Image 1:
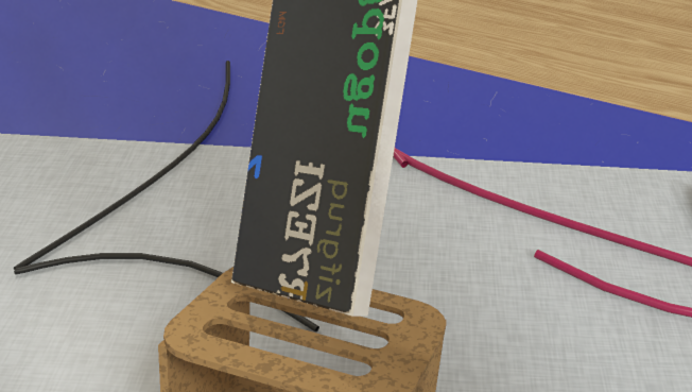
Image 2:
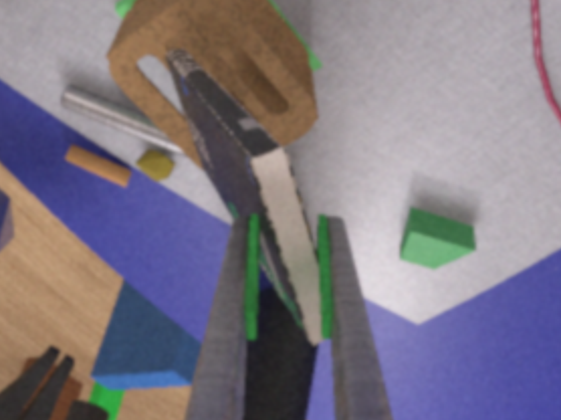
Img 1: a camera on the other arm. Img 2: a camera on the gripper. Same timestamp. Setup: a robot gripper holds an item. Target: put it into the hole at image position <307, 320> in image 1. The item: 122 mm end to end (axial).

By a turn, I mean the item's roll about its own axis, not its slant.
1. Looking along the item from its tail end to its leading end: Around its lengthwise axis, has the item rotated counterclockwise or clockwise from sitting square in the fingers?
counterclockwise

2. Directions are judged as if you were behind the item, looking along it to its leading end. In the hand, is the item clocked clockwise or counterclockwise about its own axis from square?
counterclockwise
